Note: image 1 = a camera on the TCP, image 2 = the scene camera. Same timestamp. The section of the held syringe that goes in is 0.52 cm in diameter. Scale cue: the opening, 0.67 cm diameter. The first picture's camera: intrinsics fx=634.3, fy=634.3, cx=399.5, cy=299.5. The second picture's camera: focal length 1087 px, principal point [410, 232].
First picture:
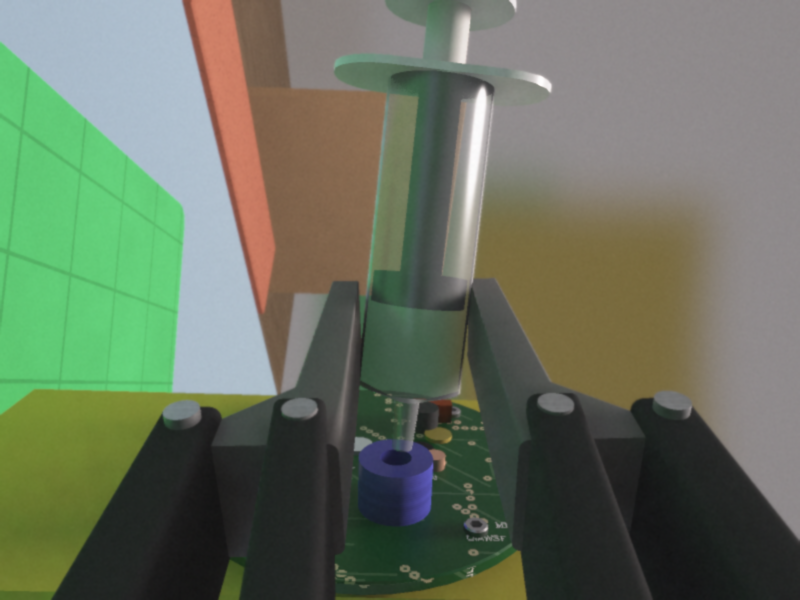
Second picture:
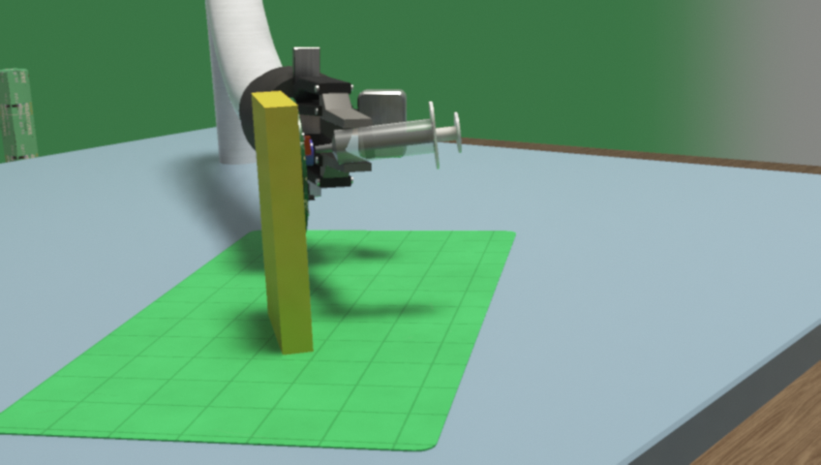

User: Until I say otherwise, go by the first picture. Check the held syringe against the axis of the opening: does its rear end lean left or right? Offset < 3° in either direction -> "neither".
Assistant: right
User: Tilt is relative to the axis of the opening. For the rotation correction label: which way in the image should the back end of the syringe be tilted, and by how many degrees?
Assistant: Left, 4°
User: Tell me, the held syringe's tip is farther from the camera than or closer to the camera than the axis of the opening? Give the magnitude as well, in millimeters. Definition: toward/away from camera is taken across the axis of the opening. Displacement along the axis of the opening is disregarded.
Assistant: 1 mm closer
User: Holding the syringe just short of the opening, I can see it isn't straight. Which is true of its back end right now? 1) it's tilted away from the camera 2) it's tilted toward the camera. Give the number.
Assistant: 1
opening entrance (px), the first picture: [396, 457]
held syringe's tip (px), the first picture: [401, 448]
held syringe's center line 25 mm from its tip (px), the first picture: [414, 331]
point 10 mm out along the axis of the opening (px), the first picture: [397, 414]
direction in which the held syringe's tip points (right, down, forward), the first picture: [-0.11, 0.99, 0.09]
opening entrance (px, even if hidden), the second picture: [311, 152]
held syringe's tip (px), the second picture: [315, 149]
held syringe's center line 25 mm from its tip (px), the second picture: [355, 145]
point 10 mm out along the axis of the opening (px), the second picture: [327, 151]
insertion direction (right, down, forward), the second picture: [-0.97, 0.09, -0.21]
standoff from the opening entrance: 3 mm
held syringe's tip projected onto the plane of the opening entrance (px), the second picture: [311, 150]
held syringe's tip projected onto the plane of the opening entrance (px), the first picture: [401, 460]
